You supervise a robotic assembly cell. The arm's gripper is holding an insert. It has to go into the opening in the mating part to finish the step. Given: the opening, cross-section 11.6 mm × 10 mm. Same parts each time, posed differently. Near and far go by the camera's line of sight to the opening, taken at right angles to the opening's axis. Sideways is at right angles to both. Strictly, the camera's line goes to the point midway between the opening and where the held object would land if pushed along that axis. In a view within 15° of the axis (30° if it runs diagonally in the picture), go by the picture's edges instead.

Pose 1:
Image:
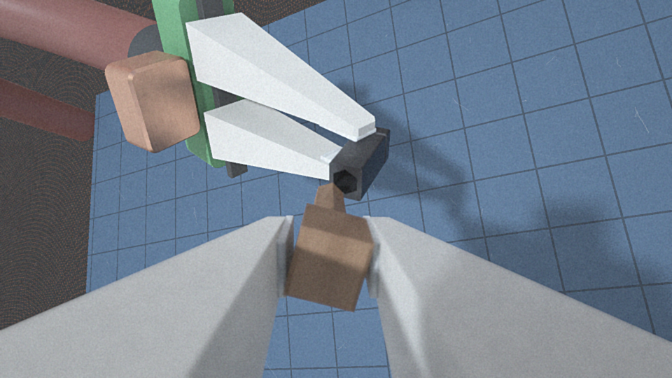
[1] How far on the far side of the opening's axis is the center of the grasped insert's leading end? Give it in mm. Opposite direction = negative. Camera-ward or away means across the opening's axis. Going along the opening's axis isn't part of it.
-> 4
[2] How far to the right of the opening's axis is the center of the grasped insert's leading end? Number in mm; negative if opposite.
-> -2
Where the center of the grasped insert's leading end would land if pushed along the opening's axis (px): [337, 185]
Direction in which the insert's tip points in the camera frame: [-0.02, -0.19, 0.98]

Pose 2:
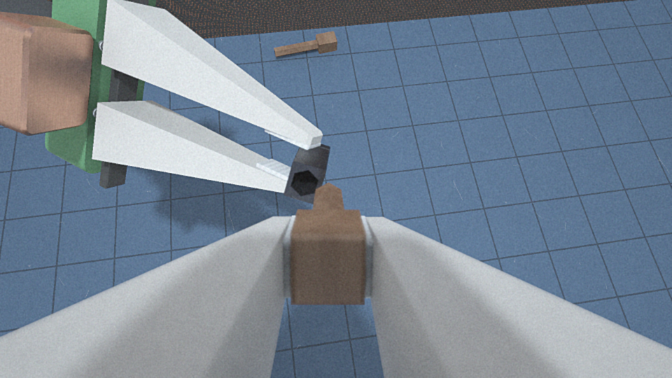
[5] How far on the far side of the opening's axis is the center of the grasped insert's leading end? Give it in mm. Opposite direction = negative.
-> 1
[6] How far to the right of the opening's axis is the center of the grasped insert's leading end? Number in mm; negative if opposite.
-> 10
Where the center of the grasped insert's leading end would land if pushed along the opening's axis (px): [329, 190]
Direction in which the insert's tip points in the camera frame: [-0.02, -0.19, 0.98]

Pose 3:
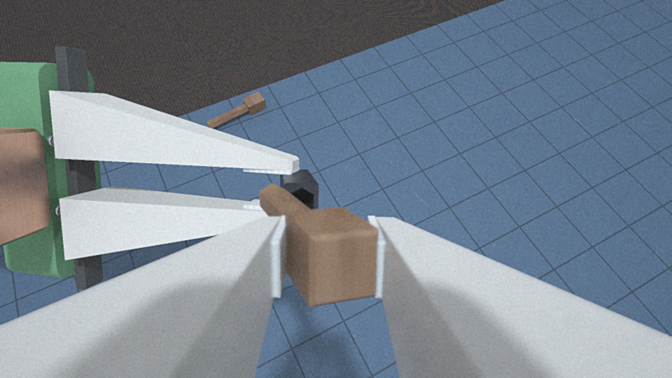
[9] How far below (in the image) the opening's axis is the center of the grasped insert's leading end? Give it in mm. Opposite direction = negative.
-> -4
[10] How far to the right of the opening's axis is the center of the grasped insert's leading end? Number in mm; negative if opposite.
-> -11
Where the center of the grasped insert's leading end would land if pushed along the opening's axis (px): [272, 193]
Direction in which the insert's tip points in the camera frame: [-0.35, -0.19, 0.92]

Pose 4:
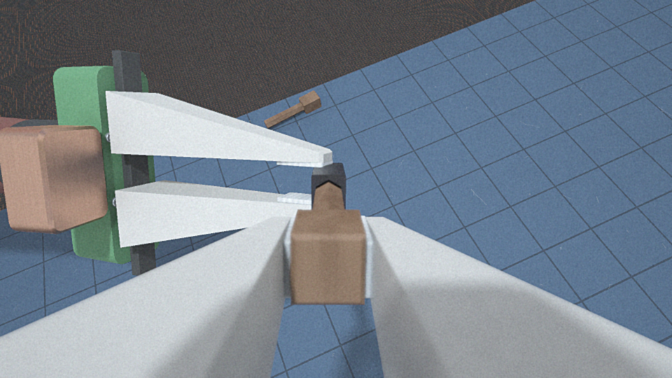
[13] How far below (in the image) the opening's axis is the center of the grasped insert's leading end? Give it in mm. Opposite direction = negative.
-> 0
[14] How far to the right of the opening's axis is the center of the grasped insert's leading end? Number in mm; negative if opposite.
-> 0
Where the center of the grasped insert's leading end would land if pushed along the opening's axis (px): [328, 193]
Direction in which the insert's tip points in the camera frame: [-0.02, -0.19, 0.98]

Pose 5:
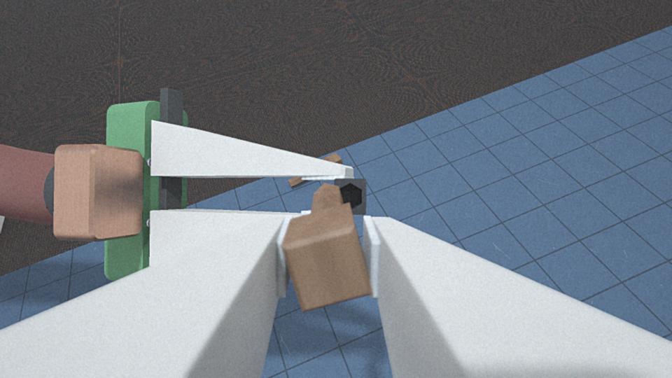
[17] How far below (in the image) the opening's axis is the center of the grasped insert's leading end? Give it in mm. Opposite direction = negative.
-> 0
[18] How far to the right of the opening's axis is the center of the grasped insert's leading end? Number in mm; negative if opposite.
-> -8
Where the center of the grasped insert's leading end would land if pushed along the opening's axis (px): [330, 196]
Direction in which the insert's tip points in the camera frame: [-0.02, -0.19, 0.98]

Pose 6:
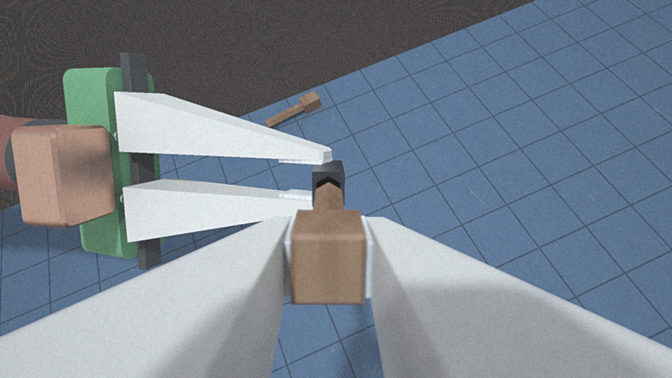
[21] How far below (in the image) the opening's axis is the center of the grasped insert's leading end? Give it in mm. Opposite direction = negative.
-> 0
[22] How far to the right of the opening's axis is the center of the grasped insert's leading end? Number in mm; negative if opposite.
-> 0
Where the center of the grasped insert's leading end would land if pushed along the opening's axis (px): [328, 189]
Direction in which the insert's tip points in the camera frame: [-0.02, -0.19, 0.98]
